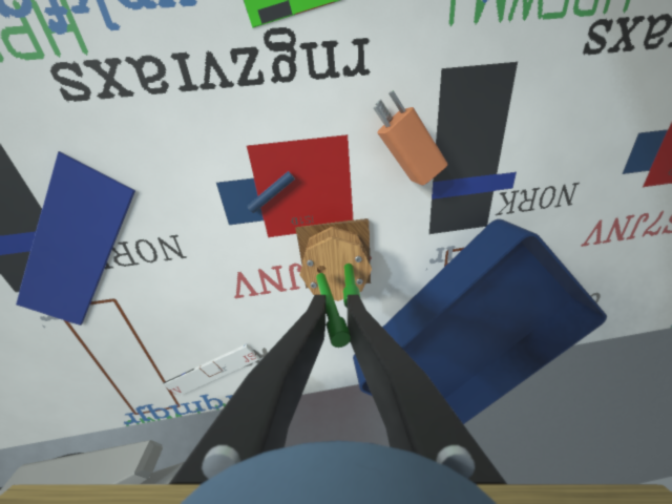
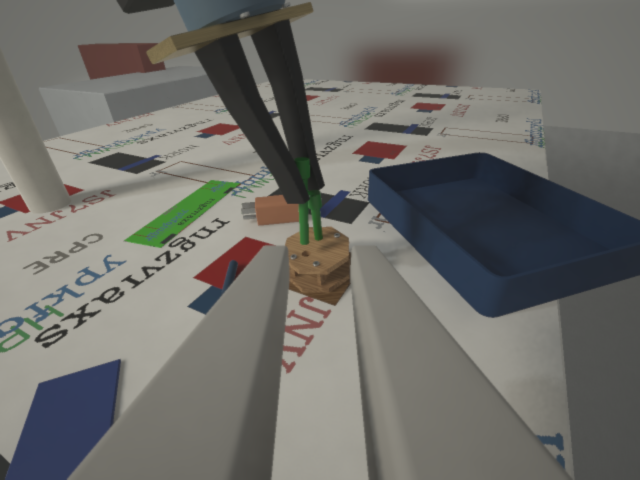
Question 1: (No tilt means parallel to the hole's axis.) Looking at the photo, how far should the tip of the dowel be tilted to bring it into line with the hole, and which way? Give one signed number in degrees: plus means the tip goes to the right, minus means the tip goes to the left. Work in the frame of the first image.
11.3°

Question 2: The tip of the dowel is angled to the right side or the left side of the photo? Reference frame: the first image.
It is angled to the left side.

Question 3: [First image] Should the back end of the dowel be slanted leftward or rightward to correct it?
It should be slanted leftward.

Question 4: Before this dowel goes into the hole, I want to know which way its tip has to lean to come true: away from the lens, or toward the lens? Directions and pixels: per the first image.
Toward the lens
